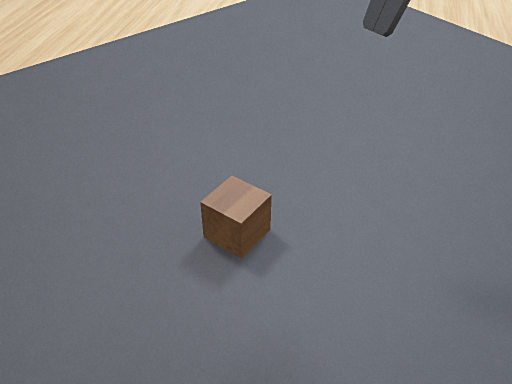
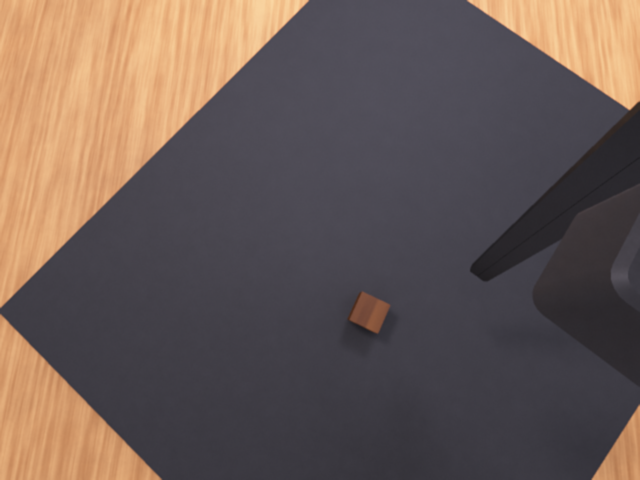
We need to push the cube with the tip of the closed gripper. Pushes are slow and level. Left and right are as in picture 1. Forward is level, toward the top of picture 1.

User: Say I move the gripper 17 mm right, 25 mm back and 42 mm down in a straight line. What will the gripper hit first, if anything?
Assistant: Nothing
